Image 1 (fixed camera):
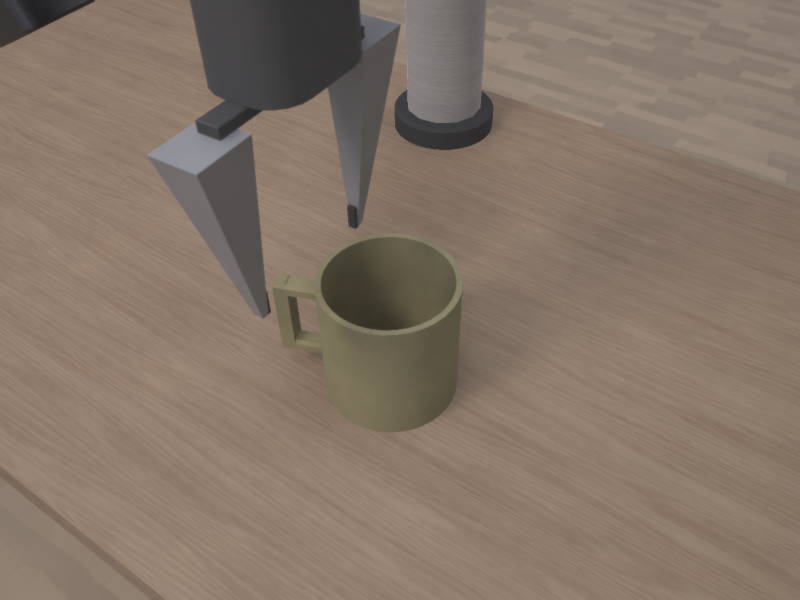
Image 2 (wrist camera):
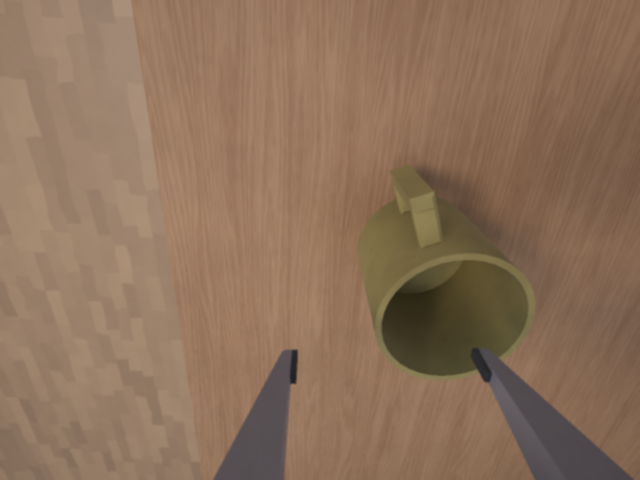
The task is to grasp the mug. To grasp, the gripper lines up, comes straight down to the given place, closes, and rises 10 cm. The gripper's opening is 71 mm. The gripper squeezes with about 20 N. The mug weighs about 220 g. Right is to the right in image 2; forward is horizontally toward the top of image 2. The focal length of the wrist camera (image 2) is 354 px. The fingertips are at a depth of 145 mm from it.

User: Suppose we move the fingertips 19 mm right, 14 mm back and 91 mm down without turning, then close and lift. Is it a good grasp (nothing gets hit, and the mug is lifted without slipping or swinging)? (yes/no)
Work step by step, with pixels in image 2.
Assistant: Open fingertips: (334, 268) and (441, 267)
Their height above the table: 32 mm
Way in: clear.
The fingers overlap it by 54 mm from their tips.
Width at the pads: 2 mm
Once gripped, the pads press on it head-on.
Weight: about 220 g
Center of mass: (425, 265), 38 mm horizontally from the middle of where it's gripped
The pads can hold that.
Answer: yes
